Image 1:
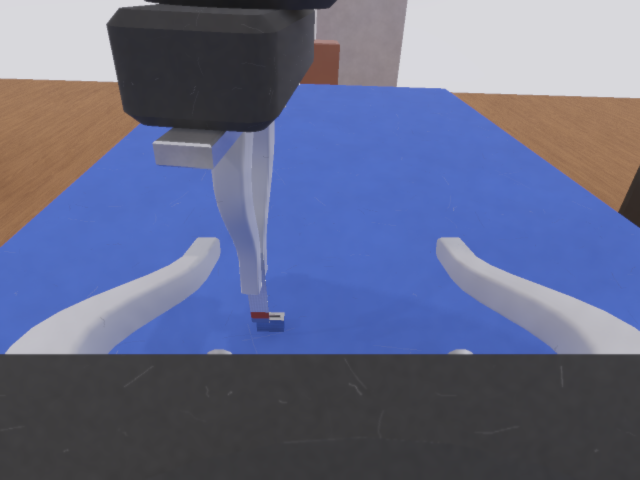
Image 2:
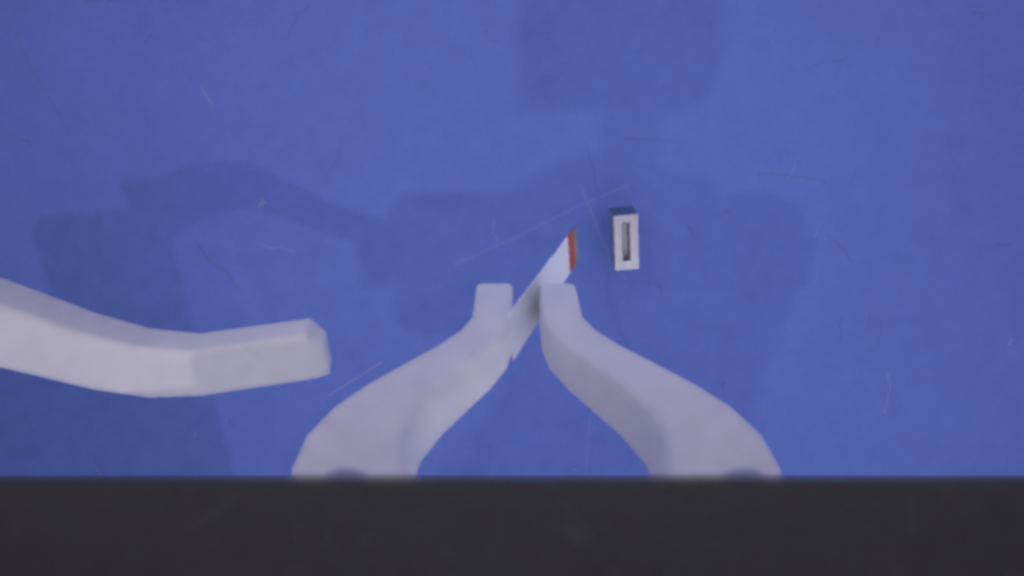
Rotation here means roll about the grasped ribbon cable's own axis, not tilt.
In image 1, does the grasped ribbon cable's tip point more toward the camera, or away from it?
away
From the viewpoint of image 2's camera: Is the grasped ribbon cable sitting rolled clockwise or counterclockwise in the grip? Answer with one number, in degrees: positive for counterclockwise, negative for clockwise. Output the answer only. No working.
5
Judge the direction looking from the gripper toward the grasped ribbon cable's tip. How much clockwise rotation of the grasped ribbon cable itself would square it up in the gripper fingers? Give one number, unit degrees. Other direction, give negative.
5
